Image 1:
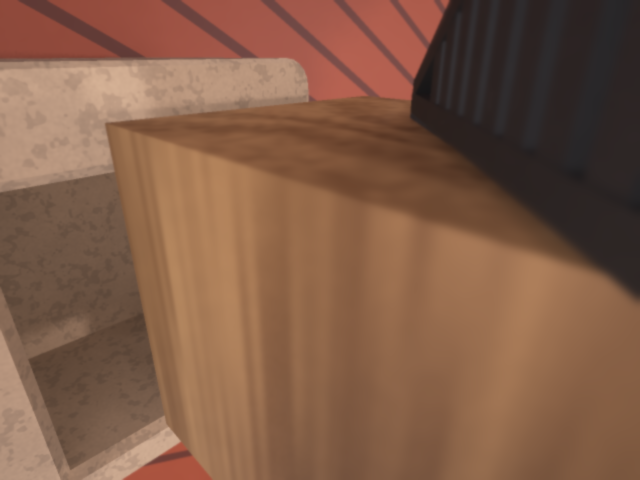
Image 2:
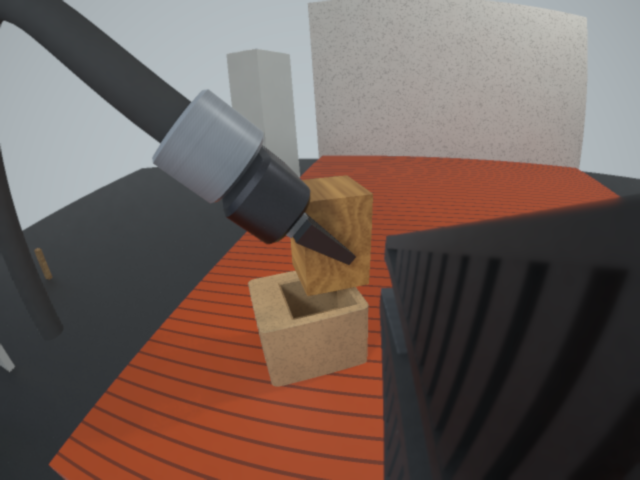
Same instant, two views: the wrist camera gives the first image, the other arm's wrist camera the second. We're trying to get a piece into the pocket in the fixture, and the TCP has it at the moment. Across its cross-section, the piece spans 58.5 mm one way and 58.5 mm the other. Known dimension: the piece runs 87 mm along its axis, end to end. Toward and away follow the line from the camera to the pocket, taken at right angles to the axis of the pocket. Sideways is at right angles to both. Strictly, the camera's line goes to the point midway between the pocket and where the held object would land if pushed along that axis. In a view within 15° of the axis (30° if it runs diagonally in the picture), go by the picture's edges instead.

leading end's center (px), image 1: (272, 246)
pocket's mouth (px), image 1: (187, 298)
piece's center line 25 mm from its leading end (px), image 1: (363, 289)
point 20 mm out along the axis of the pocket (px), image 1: (238, 339)
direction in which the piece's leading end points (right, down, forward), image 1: [-0.72, -0.30, 0.63]
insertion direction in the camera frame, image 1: [-0.69, -0.30, 0.66]
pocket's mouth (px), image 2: (316, 292)
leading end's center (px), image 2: (328, 273)
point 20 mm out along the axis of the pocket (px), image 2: (315, 274)
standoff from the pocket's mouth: 10.6 mm
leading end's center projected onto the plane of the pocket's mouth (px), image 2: (329, 283)
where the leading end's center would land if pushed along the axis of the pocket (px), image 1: (244, 232)

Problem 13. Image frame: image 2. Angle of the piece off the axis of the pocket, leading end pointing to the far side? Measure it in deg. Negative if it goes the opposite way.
0.2

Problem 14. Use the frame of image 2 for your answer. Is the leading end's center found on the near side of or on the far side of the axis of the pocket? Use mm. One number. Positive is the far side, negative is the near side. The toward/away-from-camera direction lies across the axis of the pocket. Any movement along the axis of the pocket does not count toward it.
14.7

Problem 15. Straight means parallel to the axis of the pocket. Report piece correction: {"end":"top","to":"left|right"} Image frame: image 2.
{"end":"top","to":"left"}
